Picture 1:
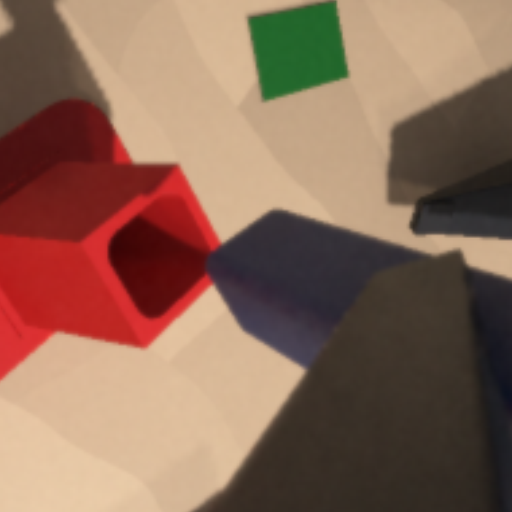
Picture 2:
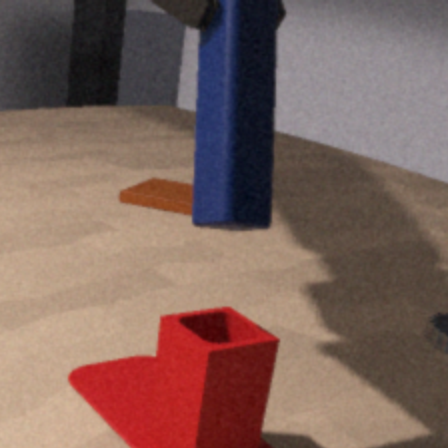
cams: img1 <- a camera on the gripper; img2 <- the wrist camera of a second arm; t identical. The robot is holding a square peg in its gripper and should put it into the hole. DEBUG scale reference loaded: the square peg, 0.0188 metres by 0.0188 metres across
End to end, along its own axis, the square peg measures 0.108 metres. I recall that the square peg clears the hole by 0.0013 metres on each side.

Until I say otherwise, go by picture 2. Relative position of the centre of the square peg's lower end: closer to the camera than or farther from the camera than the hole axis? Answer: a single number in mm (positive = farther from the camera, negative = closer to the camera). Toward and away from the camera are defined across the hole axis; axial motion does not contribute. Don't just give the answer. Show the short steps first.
Picture 2: tip at [231, 227], hole at [219, 327]
Picture 1: tip at [264, 270], hole at [162, 254]
Let g be the gap along the axis, d the offset away from picture 2's camera, and s the offset to the right in picture 2
s ≈ -0.9 mm
In picture 2 it looks 30.1 mm out along the axis: 0.92 g + 0.39 d = 30.1
In picture 1 it looks 18.6 mm out along the axis: 0.6 g - 0.8 d - 0.06 s = 18.6
Solving: g = 32.3 mm, d = 1.0 mm
So: 1.0
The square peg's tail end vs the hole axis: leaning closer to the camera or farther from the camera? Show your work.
If it were straight, the square peg would be seen about 75° from end-on
It's seen about 95° from end-on
Its tail end leans 95 - 75 = 20° farther from the camera, so its tip points closer to the camera
So: Farther
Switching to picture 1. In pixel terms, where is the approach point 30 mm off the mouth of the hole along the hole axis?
[260, 264]
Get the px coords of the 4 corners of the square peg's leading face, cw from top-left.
[203, 260], [279, 207], [321, 279], [249, 334]
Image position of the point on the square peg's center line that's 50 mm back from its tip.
[395, 329]
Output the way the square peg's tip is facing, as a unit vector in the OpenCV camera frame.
[-0.54, -0.03, 0.84]
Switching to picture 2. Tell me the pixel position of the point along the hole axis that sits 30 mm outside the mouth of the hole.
[233, 236]
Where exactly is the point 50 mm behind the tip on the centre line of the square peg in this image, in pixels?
[236, 68]
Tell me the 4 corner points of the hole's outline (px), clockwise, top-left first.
[172, 318], [227, 310], [267, 336], [211, 345]
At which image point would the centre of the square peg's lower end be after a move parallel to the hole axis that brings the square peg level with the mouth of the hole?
[217, 325]
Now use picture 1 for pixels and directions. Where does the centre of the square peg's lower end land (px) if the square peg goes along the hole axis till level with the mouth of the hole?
[157, 259]
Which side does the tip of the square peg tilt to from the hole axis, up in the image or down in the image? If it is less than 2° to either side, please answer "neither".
Up
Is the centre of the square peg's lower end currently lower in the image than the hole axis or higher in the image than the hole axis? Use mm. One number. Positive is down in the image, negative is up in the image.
1.0
